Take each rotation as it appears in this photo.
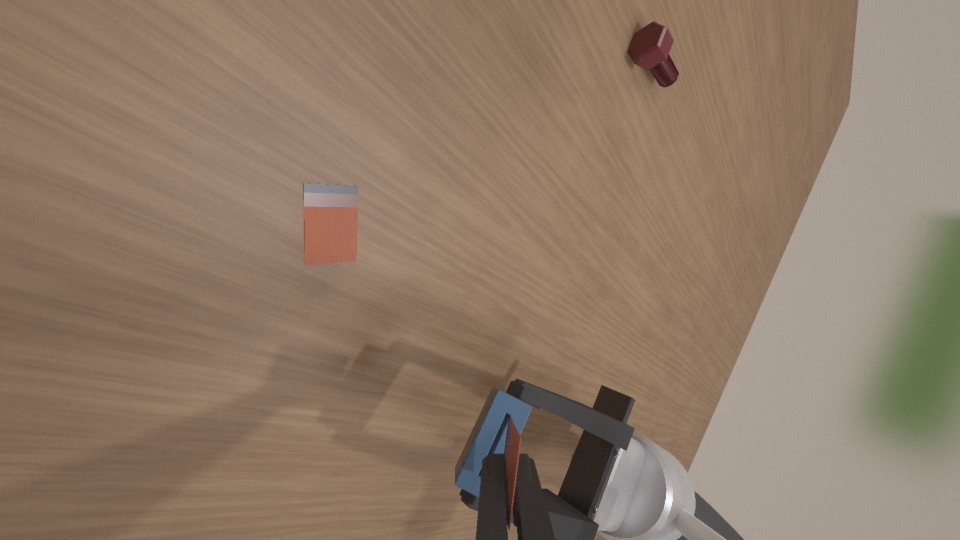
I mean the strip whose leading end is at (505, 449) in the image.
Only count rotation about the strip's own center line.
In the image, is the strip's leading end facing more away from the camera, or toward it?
Away
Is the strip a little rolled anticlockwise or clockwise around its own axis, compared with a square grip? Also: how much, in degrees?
8° clockwise
